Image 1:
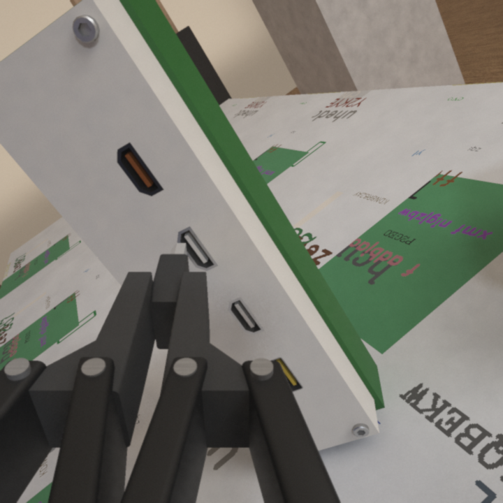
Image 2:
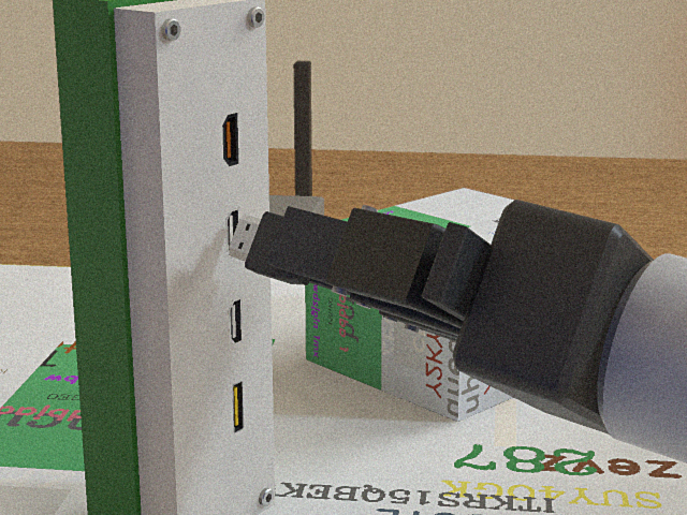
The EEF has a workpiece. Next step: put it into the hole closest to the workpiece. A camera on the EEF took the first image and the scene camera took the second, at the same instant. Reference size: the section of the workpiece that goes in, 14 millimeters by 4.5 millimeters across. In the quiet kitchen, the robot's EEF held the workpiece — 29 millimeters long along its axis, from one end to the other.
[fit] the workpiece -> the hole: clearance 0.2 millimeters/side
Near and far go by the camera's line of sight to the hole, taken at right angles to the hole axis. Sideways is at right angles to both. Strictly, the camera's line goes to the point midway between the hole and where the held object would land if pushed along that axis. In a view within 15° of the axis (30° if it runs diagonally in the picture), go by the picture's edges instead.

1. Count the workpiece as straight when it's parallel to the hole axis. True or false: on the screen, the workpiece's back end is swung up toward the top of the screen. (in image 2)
False

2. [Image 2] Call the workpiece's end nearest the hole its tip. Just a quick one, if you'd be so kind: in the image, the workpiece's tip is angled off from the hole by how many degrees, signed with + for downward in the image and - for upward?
-3°
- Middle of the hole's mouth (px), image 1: [195, 250]
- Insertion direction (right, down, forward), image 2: [-0.79, -0.18, 0.58]
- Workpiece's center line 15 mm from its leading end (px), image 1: [174, 292]

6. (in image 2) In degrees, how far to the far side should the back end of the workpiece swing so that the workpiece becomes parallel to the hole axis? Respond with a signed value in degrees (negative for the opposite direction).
-4

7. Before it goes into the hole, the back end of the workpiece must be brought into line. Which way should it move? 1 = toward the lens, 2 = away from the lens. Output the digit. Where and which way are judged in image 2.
1
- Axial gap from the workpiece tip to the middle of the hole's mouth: 5.3 mm
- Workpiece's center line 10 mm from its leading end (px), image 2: [262, 242]

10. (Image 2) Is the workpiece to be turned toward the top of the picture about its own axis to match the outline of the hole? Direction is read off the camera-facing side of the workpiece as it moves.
No

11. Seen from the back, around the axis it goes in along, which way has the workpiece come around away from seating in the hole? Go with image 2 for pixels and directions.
Clockwise
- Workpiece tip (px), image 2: [237, 235]
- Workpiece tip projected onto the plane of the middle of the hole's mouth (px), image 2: [225, 232]

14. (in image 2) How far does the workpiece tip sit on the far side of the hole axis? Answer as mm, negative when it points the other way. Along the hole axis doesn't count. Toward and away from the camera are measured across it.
-3.9
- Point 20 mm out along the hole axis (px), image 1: [182, 287]
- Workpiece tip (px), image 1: [180, 261]
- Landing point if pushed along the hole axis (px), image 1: [183, 252]
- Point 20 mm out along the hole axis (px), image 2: [280, 244]
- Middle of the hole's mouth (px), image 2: [233, 233]
